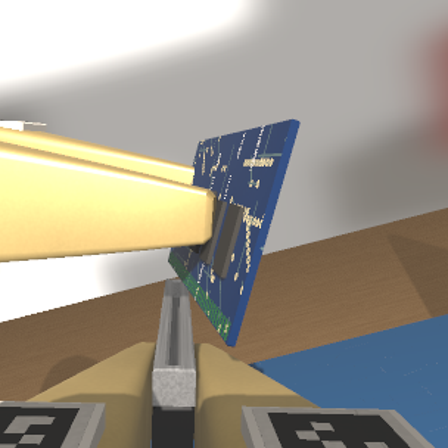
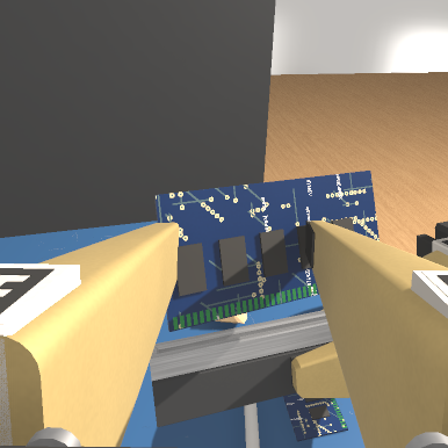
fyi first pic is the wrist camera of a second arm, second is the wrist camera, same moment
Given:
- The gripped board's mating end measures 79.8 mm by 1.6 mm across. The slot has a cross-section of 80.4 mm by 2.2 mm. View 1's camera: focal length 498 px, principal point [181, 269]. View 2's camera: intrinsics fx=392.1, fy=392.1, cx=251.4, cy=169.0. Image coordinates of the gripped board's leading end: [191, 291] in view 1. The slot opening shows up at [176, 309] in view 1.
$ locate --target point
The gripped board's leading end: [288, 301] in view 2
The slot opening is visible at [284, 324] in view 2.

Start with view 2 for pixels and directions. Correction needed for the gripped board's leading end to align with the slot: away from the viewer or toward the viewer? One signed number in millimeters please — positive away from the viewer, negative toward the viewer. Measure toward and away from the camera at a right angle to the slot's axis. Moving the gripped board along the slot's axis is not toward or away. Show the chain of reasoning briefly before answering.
View 2: leading end at [288, 301], slot at [284, 324]
View 1: leading end at [191, 291], slot at [176, 309]
Let g be the gap along the axis, d the offset away from view 2's camera, and s the offset to the right in view 2
s ≈ 1.5 mm
In view 2 it looks 7.0 mm out along the axis: 0.84 g + 0.54 d = 7.0
In view 1 it looks 3.7 mm across the axis (right is positive): 0.95 d - 0.31 s = 3.7
Solving: g = 5.5 mm, d = 4.4 mm
=> -4.4
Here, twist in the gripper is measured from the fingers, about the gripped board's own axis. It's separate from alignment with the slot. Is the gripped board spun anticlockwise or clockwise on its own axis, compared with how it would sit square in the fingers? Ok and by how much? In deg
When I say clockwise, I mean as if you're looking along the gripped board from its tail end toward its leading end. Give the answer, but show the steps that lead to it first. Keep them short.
Across its leading end, its midline runs from [175, 330] to [378, 278]
Square in the fingers, that would run from [174, 314] to [401, 288]
So it's rolled about 22° anticlockwise
=> 22 degrees anticlockwise
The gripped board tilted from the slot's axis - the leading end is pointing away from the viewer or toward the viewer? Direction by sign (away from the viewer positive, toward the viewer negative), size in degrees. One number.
-12
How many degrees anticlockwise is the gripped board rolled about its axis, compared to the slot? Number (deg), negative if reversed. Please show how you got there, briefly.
Across its leading end, its midline runs from [175, 330] to [378, 278]
Matched to the slot, that would run from [172, 323] to [389, 282]
So it's rolled about 9° anticlockwise
=> +9
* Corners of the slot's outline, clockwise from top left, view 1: [173, 281], [179, 281], [180, 361], [168, 361]
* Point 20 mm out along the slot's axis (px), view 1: [177, 233]
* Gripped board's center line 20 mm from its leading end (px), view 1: [211, 215]
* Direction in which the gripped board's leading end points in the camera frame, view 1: [-0.25, 0.95, 0.16]
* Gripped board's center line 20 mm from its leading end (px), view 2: [281, 241]
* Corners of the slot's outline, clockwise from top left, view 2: [162, 346], [388, 301], [392, 304], [163, 351]
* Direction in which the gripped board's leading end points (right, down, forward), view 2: [0.11, 0.99, -0.03]
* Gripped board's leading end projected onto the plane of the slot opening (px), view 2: [289, 316]
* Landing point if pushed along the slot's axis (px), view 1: [190, 312]
